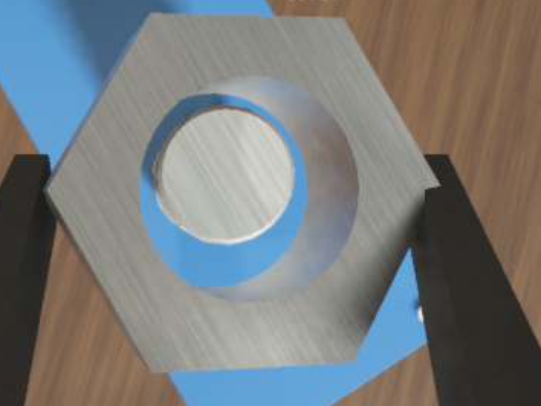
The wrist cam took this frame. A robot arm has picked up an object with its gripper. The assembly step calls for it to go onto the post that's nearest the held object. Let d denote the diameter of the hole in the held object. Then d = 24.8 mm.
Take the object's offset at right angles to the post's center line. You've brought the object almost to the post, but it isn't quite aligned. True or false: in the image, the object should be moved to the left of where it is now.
False
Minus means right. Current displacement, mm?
5 mm
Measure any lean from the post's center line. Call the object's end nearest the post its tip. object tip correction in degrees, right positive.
7
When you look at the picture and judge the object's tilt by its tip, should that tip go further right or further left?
The tip should go further right.
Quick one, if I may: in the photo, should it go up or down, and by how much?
Up, 3 mm
